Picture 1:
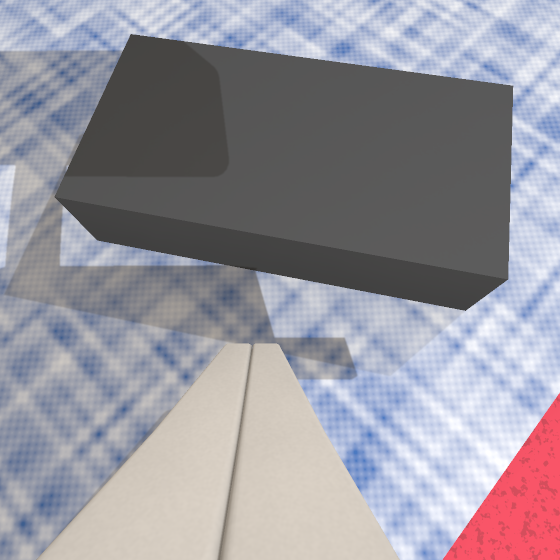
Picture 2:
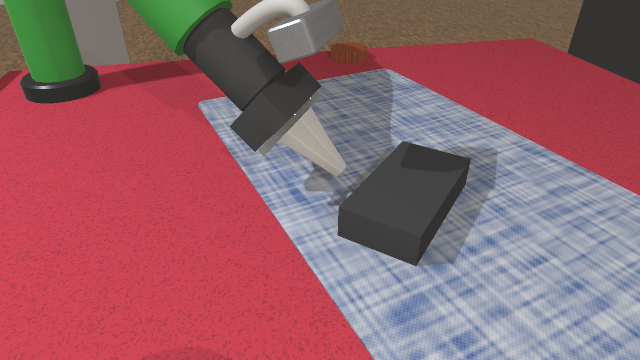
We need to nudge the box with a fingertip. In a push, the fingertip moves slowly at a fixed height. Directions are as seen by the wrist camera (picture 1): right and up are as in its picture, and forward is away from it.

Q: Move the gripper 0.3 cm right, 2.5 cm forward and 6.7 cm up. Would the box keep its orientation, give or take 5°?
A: No
